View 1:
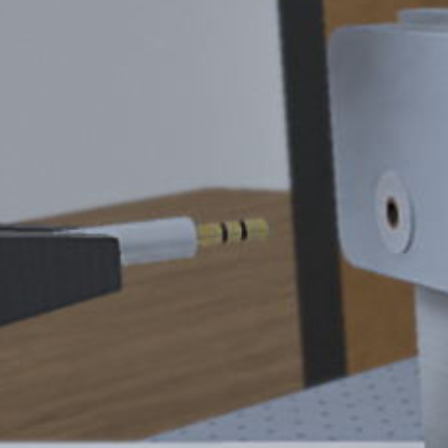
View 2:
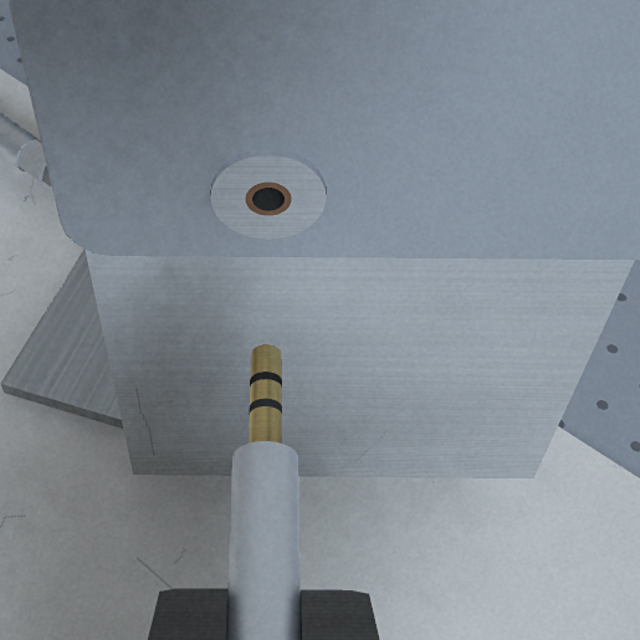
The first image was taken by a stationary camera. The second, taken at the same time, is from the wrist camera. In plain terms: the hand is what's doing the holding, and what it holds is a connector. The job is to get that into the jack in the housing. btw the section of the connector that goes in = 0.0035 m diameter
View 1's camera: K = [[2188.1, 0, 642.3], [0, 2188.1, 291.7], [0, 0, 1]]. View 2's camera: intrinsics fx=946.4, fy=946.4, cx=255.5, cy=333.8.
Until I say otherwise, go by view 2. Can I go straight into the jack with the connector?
Yes. It's lined up and straight, so guide it straight in.
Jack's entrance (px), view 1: (392, 212)
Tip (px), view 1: (266, 227)
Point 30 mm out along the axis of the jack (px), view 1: (235, 231)
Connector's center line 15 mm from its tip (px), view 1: (183, 237)
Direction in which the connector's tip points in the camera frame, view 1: [0.85, -0.13, 0.51]
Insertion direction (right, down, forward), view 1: [0.85, -0.13, 0.51]
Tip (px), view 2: (266, 350)
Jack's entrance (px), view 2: (268, 199)
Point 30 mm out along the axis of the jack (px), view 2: (266, 392)
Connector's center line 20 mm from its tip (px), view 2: (264, 510)
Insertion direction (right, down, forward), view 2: [0.01, -0.79, 0.61]
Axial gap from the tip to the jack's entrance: 24.3 mm
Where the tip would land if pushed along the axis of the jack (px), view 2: (267, 199)
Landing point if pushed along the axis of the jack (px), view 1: (392, 212)
